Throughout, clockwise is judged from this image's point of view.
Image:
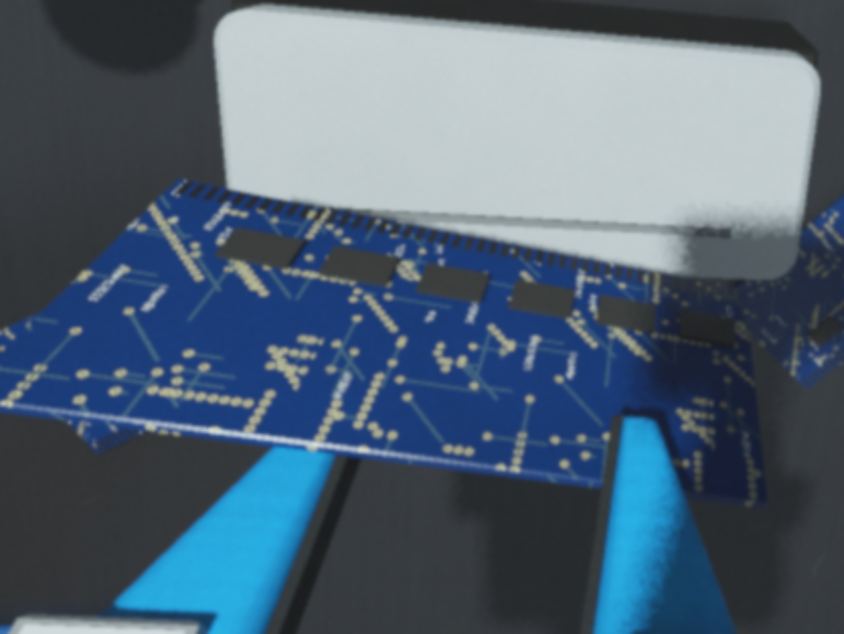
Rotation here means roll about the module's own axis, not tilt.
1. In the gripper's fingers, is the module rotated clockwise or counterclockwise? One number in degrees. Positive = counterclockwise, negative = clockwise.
-10.9
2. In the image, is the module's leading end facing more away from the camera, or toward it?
away
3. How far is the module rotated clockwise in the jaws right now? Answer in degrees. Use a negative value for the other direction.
10.9
